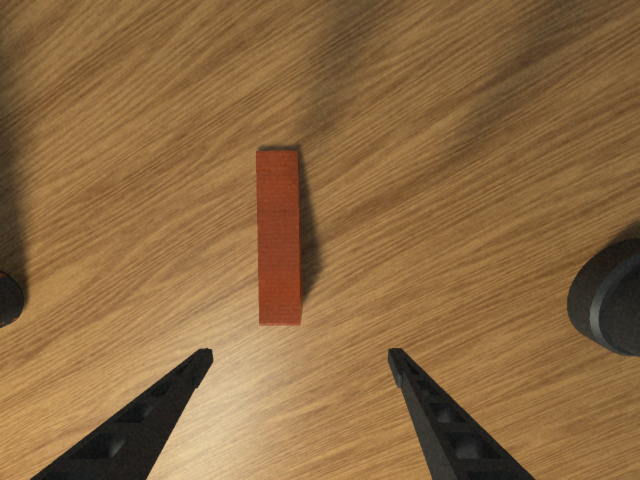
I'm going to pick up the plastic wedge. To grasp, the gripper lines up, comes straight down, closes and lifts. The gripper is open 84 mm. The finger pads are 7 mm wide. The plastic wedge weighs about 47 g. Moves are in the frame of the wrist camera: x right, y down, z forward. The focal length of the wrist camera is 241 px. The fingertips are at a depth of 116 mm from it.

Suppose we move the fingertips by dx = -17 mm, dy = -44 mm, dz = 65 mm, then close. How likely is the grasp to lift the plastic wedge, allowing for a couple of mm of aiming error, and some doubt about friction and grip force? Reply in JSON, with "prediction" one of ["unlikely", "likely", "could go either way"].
{"prediction": "likely"}

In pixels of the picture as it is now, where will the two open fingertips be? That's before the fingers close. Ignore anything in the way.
[228, 255] and [340, 255]

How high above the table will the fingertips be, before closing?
4 mm

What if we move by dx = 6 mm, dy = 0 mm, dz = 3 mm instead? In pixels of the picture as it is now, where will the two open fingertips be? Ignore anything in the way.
[229, 351] and [398, 351]

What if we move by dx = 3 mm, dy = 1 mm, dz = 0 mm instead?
[218, 356] and [393, 356]

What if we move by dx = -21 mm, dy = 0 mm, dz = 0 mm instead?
[170, 354] and [344, 353]

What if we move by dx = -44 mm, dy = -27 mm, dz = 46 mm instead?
[177, 282] and [302, 281]

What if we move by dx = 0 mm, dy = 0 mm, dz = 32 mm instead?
[236, 330] and [373, 329]

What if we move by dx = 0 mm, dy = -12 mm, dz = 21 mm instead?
[229, 316] and [377, 315]
